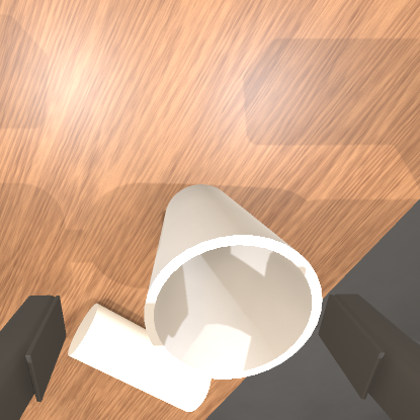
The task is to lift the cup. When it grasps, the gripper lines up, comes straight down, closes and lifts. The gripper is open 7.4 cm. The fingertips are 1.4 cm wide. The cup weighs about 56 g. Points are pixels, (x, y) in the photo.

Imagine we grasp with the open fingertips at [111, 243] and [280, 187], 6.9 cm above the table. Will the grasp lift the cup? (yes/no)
no
